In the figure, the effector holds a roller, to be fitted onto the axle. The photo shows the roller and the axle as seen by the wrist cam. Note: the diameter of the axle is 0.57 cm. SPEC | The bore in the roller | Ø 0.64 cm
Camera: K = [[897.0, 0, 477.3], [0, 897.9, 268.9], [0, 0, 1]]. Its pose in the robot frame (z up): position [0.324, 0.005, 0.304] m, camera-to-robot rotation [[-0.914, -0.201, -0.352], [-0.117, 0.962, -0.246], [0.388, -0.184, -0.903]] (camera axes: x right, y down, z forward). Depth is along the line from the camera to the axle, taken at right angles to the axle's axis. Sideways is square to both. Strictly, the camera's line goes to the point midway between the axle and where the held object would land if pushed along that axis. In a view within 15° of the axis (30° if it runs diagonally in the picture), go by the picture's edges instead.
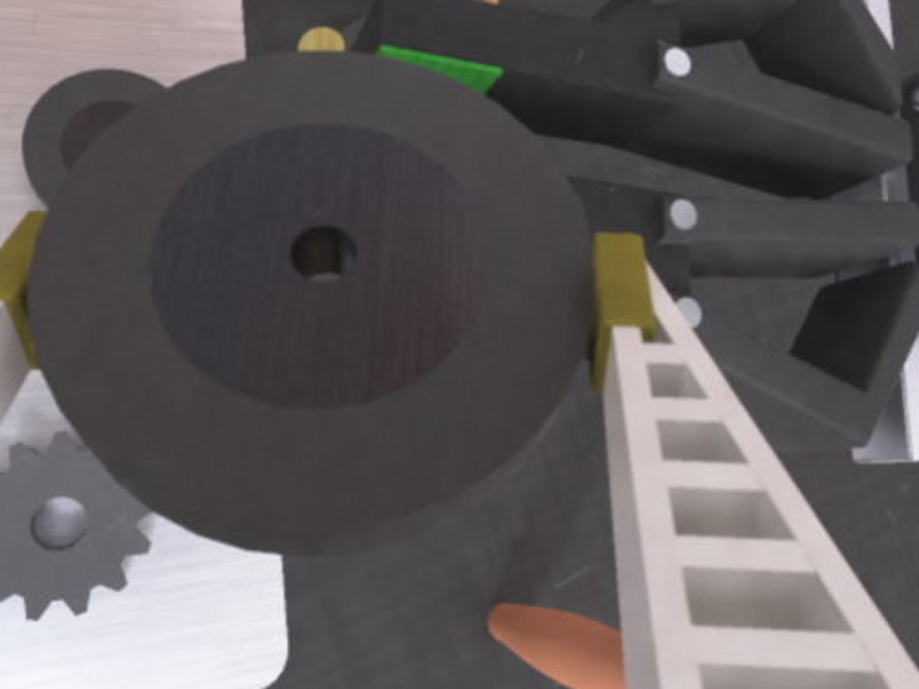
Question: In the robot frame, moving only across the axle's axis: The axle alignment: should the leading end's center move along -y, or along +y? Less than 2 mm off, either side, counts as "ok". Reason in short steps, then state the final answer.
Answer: Move right ≈ 12.0 mm, along [-0.76, -0.55, 0.34]
Move to the far side ≈ 32.1 mm, along [0.51, -0.83, -0.22]
y: 12.0 × -0.55 + 32.1 × -0.83 = -33.2 mm
Answer: -y
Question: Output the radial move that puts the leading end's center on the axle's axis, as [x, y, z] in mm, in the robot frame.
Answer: [7.0, -33.4, -3.1]
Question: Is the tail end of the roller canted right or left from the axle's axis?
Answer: Right
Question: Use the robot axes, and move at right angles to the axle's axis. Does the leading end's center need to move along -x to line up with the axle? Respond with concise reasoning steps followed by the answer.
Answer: Move right ≈ 12.0 mm, along [-0.76, -0.55, 0.34]
Move to the far side ≈ 32.1 mm, along [0.51, -0.83, -0.22]
x: 12.0 × -0.76 + 32.1 × 0.51 = 7.3 mm
Answer: No
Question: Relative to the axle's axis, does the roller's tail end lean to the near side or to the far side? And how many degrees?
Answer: Far side, 12 degrees
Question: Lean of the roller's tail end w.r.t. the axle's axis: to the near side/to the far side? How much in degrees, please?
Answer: Far side, 12 degrees
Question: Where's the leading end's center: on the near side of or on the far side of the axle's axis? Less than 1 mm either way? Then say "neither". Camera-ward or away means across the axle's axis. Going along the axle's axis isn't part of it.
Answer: Near side
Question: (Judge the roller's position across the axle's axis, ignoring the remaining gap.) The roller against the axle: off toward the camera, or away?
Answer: toward the camera
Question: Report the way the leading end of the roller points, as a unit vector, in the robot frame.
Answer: [-0.31, 0.30, -0.90]
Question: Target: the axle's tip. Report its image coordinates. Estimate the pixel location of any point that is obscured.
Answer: [321, 47]
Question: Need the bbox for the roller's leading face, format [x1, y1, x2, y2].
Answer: [59, 105, 576, 557]
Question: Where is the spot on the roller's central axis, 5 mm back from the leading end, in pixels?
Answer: [325, 275]
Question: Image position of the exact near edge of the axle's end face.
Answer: [330, 66]
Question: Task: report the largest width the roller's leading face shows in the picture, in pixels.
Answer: 521 px
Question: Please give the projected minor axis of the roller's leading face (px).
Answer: 451 px
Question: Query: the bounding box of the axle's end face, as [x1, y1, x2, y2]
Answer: [298, 27, 344, 68]
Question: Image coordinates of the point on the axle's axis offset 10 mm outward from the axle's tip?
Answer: [305, 5]
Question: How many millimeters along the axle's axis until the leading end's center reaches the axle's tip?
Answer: 8.8 mm
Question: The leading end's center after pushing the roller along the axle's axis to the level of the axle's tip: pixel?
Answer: [340, 316]
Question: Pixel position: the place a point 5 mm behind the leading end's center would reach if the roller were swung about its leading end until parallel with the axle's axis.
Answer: [318, 288]
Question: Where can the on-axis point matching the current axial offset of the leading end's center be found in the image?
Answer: [307, 10]
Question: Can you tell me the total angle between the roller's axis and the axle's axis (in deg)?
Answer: 18 degrees
